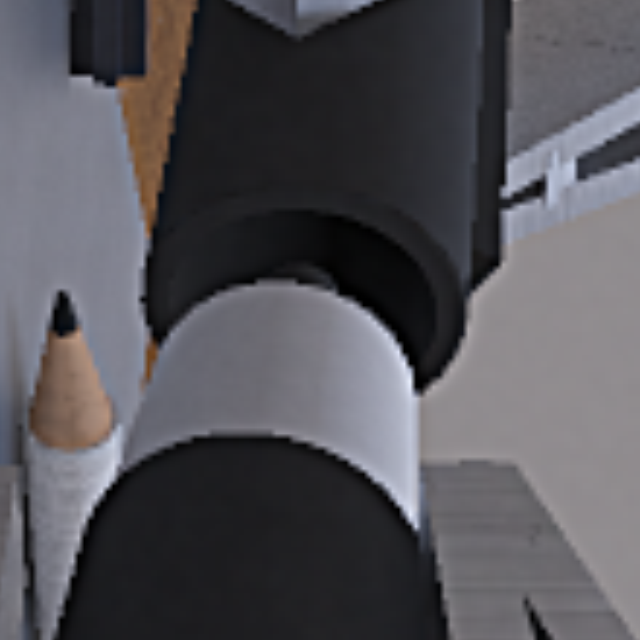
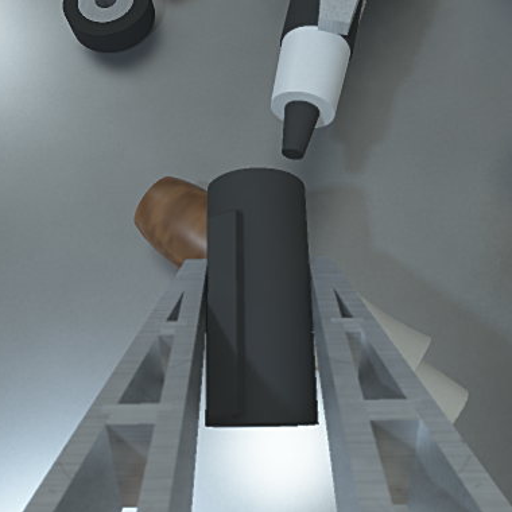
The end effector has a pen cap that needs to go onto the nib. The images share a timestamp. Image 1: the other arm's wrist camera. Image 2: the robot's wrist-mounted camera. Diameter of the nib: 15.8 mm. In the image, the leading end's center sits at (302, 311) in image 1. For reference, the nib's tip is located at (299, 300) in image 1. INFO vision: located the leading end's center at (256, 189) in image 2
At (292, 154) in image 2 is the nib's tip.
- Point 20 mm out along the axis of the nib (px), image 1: (323, 151)
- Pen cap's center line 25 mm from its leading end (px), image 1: (332, 67)
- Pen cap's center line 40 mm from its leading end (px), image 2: (260, 388)
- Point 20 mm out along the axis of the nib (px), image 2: (273, 241)
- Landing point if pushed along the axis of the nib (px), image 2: (265, 150)
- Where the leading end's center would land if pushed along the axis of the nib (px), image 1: (290, 388)
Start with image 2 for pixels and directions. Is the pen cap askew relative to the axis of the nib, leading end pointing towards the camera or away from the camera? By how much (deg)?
Away, 1°
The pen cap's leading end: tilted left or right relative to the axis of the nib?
Left
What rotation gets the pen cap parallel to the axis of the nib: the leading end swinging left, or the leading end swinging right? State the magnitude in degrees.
Right, 14°
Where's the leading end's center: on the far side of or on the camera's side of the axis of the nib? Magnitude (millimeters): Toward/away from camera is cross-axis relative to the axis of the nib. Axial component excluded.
Far side, 0.9 mm
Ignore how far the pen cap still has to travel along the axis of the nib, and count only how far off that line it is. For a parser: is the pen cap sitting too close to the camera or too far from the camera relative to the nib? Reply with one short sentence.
It is too far from the camera.
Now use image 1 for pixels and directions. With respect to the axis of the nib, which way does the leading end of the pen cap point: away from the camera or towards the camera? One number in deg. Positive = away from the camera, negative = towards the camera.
+14
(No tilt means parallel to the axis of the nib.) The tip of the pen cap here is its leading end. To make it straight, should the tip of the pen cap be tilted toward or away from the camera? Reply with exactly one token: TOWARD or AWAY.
TOWARD
